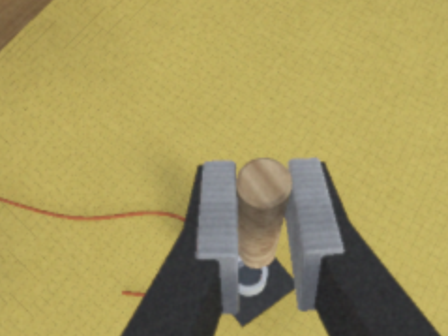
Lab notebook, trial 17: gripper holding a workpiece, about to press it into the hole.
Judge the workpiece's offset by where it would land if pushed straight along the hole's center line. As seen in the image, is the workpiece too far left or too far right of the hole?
Too far right

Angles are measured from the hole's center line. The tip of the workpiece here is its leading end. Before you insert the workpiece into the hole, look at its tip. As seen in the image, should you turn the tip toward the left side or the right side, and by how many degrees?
The right side, 2 degrees

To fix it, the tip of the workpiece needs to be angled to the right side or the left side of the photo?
It needs to be angled to the right side.

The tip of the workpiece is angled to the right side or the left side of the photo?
It is angled to the left side.

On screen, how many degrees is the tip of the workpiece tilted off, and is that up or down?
5°, down
